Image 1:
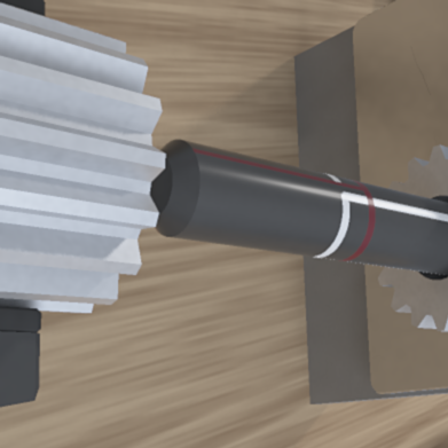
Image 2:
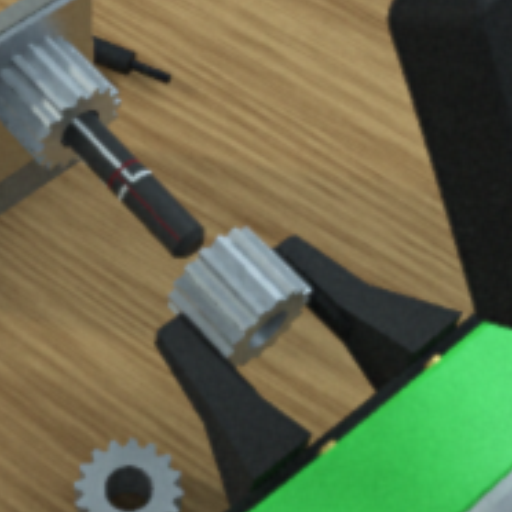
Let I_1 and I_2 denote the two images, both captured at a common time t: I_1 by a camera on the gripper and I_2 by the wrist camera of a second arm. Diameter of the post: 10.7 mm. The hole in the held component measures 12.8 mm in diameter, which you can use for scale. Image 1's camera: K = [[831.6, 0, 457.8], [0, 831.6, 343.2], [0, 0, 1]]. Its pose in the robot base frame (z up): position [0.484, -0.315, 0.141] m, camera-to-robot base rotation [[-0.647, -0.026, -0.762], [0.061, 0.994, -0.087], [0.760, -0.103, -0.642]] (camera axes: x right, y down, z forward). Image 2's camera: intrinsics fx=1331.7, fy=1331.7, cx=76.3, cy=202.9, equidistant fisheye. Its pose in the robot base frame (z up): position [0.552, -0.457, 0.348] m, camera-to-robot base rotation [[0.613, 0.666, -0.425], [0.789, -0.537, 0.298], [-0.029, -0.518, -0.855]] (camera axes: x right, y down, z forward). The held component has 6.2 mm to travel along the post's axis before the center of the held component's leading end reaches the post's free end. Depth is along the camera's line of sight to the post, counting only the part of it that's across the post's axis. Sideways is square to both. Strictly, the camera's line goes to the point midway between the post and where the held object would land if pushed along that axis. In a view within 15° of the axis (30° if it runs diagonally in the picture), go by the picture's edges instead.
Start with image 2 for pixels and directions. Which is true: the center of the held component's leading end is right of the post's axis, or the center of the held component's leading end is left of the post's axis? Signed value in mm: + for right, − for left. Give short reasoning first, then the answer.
Leading end at (210, 268), post at (194, 248)
Gap along the axis ≈ 6.2 mm
Pushed straight on, it lands at (193, 251)
Its miss has a component of 2.3 px left
Scale that way ≈ 4.04 px/mm
Offset = 2.3 / 4.04 = 0.6 mm
=> -0.6
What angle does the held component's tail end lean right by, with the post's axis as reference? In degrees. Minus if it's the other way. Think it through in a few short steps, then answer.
Leading end at (210, 268)
20 mm back along its center line: (264, 324)
If it were straight, that would be at (263, 324)
The difference has a component of 0.2 px right
At about 4.14 px/mm, that's 0.2 / 4.14 = 0.0 mm
Its tail end leans asin(0.0 / 20) = 0° that way
=> 0
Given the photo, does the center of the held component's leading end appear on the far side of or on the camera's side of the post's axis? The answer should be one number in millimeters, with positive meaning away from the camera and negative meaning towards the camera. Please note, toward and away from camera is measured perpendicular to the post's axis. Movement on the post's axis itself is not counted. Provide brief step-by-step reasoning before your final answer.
Image 2: leading end at (210, 268), post at (194, 248)
Image 1: leading end at (92, 177), post at (155, 185)
Let g be the gap along the axis, d the offset away from image 2's camera, and s the offset to the right in image 2
s ≈ -0.6 mm
In image 2 it looks 6.3 mm out along the axis: 0.94 g + 0.35 d = 6.3
In image 1 it looks 0.4 mm across the axis (down is positive): 0.64 d + 0.76 s = 0.4
Solving: g = 6.2 mm, d = 1.3 mm
=> 1.3
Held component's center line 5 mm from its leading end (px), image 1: (42, 168)
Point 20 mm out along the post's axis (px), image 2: (247, 304)
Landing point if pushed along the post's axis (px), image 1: (148, 187)
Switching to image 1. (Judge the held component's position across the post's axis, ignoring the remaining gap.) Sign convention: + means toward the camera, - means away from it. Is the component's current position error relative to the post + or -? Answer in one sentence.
The error is -.
